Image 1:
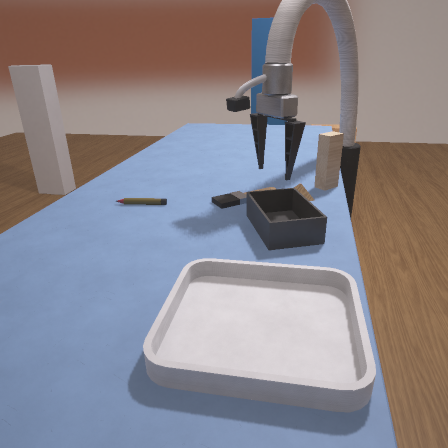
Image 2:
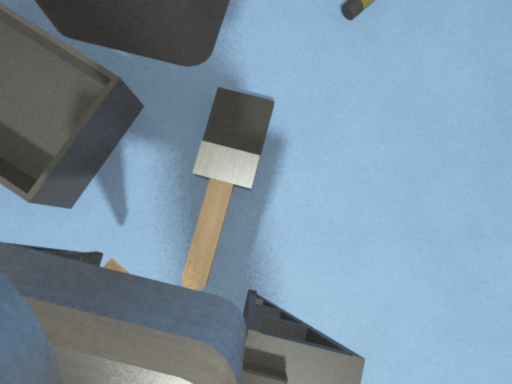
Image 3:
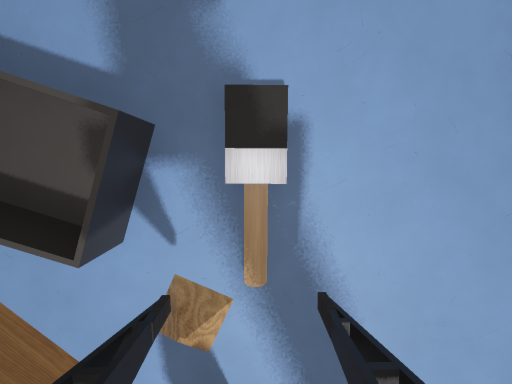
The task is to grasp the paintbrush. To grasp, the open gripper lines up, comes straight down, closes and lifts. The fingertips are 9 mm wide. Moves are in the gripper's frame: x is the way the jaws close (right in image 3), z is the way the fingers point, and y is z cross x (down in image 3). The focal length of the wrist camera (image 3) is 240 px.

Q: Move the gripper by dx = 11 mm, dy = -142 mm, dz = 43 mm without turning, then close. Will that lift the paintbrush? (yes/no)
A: yes

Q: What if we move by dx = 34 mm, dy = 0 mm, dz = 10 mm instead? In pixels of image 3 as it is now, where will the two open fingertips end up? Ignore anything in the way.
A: (226, 293) and (364, 291)

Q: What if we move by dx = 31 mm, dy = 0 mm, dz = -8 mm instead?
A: (218, 309) and (372, 306)
